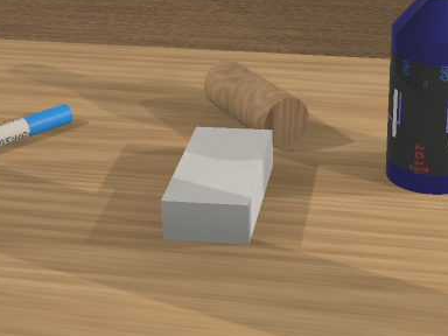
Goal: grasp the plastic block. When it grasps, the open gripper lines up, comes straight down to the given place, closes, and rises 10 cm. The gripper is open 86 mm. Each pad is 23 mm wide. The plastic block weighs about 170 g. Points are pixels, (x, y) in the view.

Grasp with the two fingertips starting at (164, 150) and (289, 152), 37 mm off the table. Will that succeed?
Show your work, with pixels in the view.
Way in: clear.
Between the pads: nothing. They close 8 mm short of it.
Answer: No.
